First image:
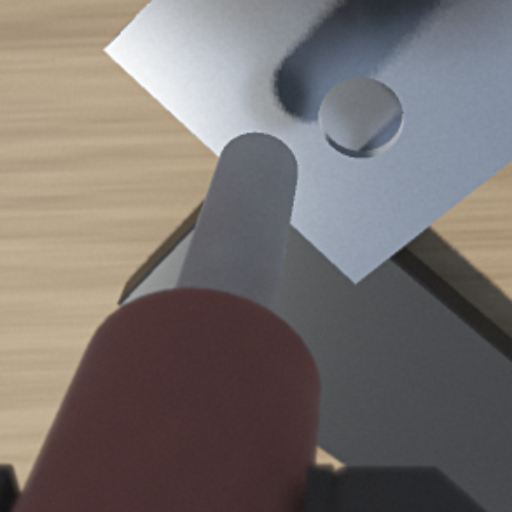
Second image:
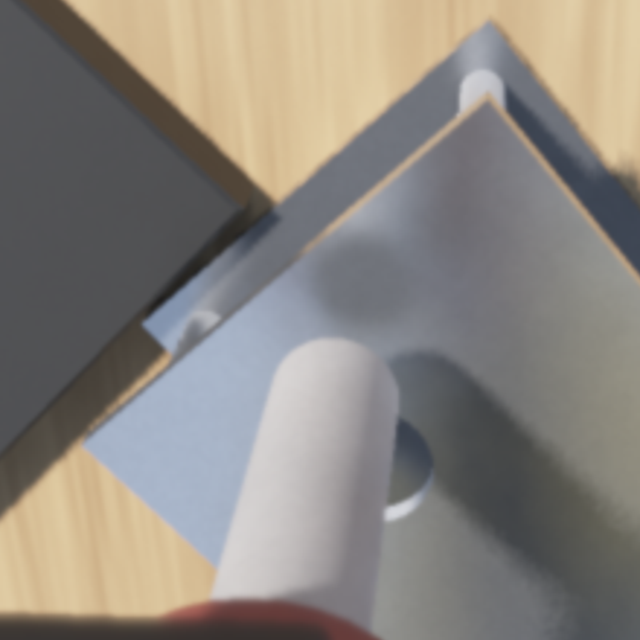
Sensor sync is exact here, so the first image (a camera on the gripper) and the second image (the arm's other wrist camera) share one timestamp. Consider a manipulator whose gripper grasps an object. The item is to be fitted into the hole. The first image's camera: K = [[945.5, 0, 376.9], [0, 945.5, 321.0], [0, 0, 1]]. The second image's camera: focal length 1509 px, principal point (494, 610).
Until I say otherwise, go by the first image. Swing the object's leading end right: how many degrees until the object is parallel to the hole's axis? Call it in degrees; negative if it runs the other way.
0
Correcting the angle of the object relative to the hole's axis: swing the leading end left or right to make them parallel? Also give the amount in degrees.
0 degrees
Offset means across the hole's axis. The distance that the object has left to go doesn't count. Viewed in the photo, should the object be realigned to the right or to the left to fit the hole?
Right
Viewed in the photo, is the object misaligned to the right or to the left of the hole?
Left
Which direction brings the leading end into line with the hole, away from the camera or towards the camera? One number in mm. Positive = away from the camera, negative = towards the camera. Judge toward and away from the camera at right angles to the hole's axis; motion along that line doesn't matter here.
-4.7
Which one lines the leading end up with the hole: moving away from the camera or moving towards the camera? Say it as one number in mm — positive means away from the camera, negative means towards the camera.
-4.7
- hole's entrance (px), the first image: (361, 118)
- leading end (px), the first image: (258, 170)
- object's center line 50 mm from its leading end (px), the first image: (205, 378)
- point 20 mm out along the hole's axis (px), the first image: (359, 172)
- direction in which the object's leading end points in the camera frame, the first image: [0.00, -0.55, 0.84]
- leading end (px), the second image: (335, 397)
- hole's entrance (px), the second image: (370, 467)
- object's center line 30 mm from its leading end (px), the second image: (300, 571)
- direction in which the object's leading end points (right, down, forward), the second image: [0.00, -0.55, 0.84]
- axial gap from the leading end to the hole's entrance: 14.3 mm
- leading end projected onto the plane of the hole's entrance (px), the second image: (348, 335)
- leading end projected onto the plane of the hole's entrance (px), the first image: (267, 132)
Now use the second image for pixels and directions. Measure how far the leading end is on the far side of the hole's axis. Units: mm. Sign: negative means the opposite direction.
-14.1
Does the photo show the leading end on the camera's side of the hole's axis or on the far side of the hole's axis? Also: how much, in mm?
camera's side, 14.1 mm
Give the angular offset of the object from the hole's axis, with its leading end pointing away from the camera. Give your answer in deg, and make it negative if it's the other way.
0
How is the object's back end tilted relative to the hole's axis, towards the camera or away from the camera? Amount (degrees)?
0 degrees
